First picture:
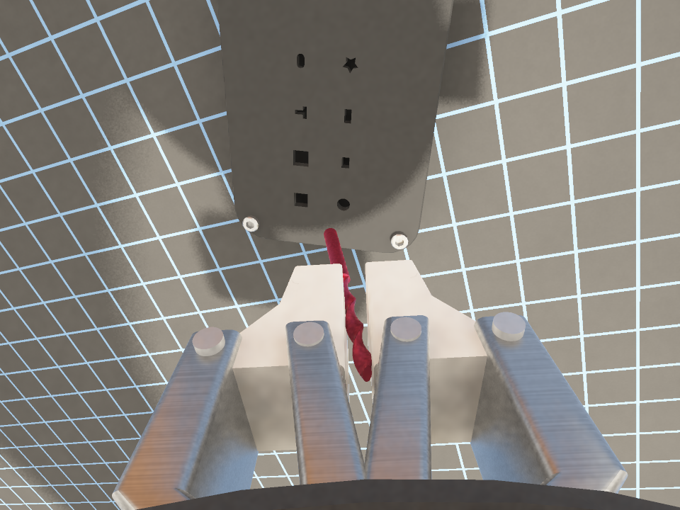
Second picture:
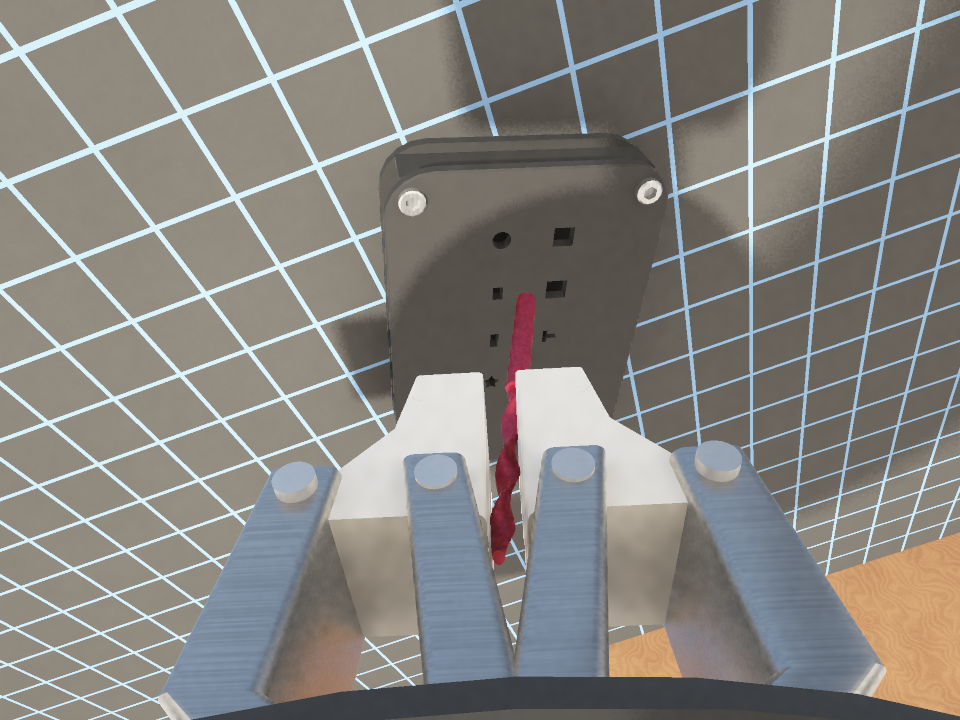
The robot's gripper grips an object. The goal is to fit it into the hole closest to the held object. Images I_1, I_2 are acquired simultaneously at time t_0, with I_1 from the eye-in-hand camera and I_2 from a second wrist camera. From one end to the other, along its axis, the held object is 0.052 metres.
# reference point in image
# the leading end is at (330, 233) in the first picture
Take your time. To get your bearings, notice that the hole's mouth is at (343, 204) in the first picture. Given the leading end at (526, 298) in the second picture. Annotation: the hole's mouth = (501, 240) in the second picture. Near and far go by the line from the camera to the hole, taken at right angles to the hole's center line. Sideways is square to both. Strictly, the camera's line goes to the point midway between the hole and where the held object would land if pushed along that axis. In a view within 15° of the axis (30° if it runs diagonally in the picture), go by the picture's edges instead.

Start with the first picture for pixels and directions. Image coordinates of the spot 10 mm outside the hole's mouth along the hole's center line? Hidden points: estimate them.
(337, 219)

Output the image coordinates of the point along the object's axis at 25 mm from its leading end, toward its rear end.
(343, 284)

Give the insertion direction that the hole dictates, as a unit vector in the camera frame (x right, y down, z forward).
[0.16, -0.50, 0.85]

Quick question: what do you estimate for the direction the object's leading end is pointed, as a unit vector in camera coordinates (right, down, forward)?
[-0.14, -0.49, 0.86]

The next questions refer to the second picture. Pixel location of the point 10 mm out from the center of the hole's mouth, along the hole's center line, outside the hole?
(512, 267)

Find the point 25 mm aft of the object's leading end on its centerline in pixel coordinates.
(515, 397)

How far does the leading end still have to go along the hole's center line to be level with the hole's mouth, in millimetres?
20 mm

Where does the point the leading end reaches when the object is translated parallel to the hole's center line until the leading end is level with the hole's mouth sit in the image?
(503, 242)

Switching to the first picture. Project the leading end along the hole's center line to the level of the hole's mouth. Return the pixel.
(342, 203)

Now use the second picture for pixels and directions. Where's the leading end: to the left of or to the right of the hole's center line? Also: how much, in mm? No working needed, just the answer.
0 mm

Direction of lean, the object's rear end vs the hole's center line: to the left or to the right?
left

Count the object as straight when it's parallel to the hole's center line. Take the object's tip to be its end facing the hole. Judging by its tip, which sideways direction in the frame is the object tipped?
Right
